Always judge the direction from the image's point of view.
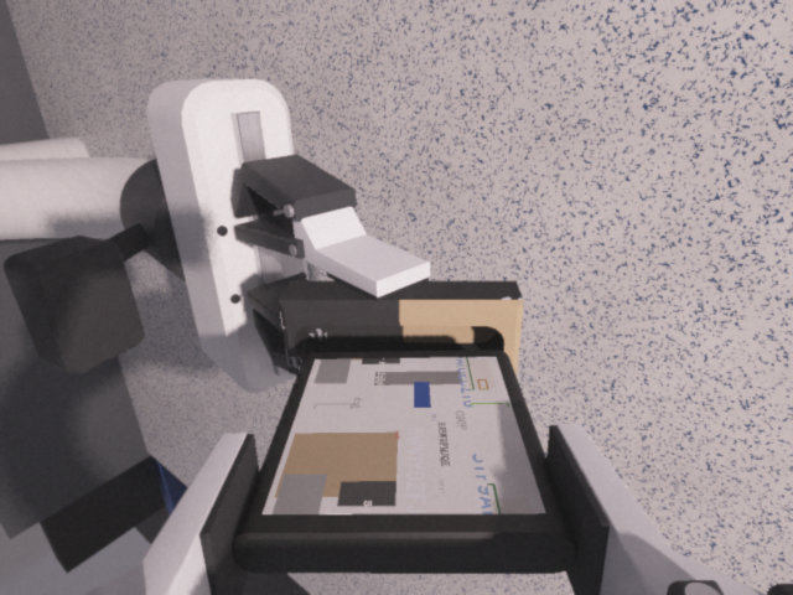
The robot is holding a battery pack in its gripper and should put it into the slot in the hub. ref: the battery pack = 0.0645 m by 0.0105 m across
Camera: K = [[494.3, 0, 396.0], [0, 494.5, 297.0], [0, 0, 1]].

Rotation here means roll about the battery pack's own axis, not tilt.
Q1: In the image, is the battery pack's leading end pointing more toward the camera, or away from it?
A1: Away

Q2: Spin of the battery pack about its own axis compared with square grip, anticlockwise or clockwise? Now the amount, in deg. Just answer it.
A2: 0°
